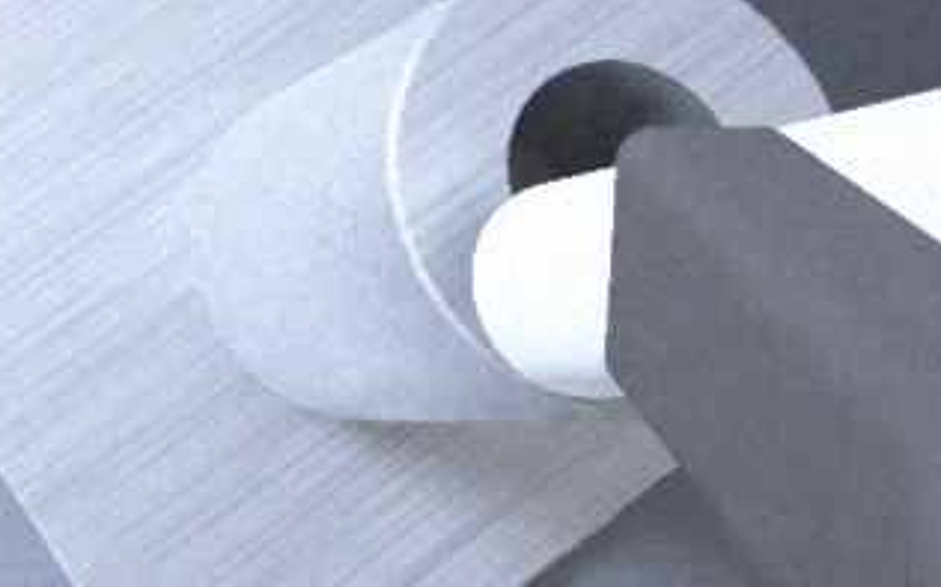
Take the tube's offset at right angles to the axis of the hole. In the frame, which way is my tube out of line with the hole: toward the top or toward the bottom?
bottom
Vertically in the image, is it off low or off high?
Low
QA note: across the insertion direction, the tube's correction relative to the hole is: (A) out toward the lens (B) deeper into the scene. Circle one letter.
B
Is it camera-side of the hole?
Yes.
